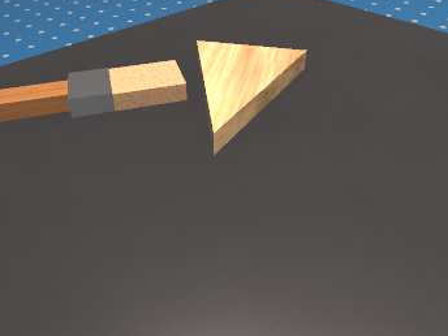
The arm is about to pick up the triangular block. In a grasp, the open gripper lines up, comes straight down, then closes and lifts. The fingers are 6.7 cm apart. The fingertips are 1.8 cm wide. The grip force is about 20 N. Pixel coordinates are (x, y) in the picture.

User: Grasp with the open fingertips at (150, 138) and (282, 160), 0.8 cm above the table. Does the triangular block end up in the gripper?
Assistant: Yes
